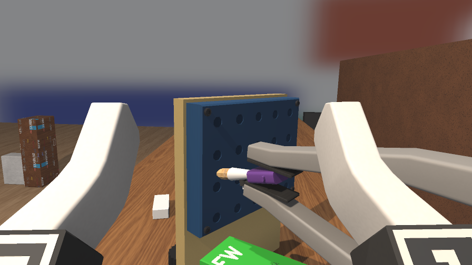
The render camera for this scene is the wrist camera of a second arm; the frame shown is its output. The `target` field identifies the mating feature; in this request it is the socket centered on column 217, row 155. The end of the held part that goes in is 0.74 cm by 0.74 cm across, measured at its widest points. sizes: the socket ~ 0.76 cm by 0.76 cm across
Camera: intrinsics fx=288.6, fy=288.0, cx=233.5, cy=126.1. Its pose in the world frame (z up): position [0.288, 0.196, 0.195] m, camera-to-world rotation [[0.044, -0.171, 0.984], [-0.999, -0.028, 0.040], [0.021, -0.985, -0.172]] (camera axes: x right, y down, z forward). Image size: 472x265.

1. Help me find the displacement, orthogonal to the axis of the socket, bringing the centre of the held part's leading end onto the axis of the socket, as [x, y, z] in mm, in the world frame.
[3.4, -3.0, 11.9]
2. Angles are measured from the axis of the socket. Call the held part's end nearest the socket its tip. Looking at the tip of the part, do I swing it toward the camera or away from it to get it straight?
Toward
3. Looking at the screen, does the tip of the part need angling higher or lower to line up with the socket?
Higher
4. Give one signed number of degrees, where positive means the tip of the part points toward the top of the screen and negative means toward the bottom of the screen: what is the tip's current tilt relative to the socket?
-12
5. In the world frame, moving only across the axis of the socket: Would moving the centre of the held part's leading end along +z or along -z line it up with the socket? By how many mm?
11.9 mm +z
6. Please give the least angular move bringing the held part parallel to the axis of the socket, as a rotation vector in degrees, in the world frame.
[10, -9, -1]
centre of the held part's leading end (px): [218, 173]
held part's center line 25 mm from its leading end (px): [243, 174]
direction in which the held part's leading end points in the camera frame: [-0.72, 0.10, 0.69]
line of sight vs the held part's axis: 43°
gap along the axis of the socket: 6.1 mm
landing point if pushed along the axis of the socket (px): [212, 171]
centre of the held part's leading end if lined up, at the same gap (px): [223, 157]
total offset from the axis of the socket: 12.7 mm
